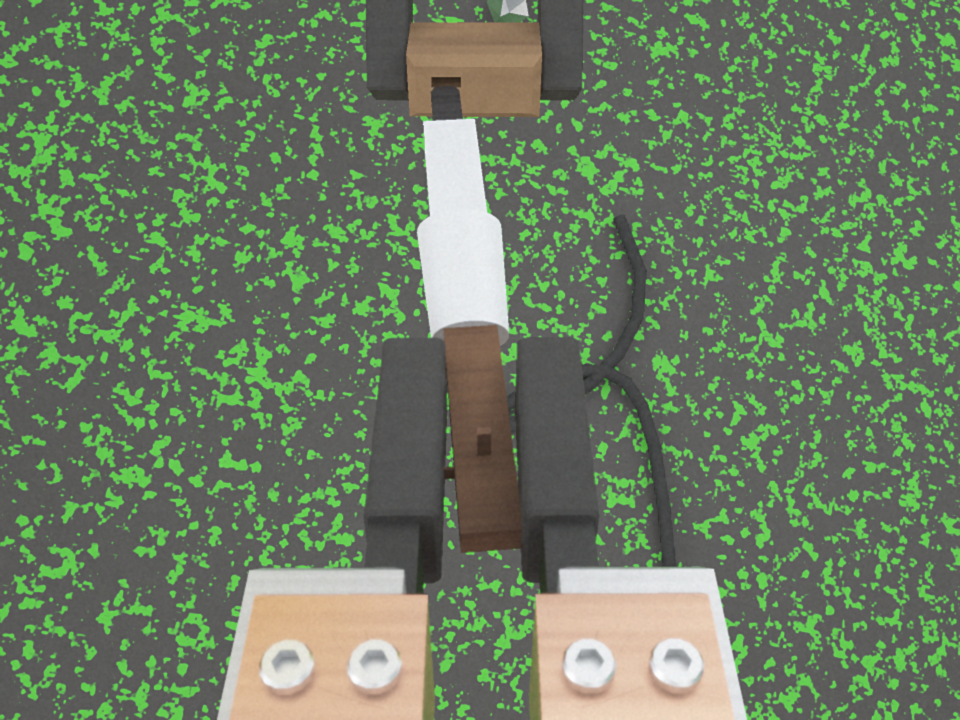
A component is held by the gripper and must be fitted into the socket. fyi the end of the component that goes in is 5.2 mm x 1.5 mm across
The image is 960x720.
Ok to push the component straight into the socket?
Not yet. Tilt the component's tail end 6 deg to the left and 8 deg nearer to the camera, pivoting on its tip. Shift the component 3.6 mm further from the camera. Then push it straight in.
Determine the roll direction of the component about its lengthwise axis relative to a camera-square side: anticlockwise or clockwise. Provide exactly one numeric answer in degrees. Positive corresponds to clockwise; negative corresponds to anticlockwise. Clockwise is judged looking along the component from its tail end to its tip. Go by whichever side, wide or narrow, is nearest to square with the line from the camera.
4
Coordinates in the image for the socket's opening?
(446,82)
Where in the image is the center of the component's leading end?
(444,88)
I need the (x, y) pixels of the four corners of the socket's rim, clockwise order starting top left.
(430,76), (461,77), (461,87), (431,87)
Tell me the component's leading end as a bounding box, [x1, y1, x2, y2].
[435, 85, 453, 91]
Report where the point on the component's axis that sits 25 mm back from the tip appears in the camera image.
(453,178)
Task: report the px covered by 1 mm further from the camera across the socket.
4.9
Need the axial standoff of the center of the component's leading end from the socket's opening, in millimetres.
9.9
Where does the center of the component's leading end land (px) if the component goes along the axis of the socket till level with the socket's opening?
(446,64)
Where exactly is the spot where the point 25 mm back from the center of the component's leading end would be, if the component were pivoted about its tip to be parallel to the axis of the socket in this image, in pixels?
(439,159)
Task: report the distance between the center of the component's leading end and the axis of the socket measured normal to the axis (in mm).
3.6
